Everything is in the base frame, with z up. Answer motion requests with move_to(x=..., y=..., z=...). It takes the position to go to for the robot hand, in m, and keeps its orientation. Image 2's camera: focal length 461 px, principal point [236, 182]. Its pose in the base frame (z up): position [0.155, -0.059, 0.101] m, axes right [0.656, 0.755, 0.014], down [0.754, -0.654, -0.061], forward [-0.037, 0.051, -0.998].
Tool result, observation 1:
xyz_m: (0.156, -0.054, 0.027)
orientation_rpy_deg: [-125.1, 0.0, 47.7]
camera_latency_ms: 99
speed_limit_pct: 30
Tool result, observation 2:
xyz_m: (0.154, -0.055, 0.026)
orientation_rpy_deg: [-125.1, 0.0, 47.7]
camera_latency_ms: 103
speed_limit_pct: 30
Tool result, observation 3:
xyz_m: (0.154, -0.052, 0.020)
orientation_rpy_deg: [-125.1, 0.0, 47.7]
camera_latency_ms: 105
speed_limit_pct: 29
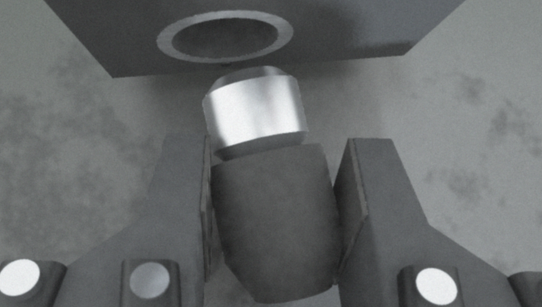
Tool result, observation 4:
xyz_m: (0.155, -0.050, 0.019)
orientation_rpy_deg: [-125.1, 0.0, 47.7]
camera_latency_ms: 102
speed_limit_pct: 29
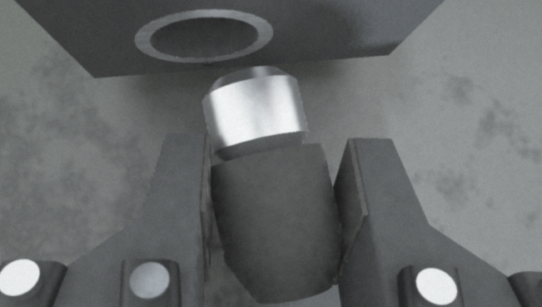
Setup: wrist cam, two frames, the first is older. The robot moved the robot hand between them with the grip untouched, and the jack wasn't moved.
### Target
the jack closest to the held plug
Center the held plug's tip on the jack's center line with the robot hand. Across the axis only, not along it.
move_to(x=0.151, y=-0.055, z=0.026)

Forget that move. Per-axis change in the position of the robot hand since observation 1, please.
(-0.001, 0.004, -0.008)
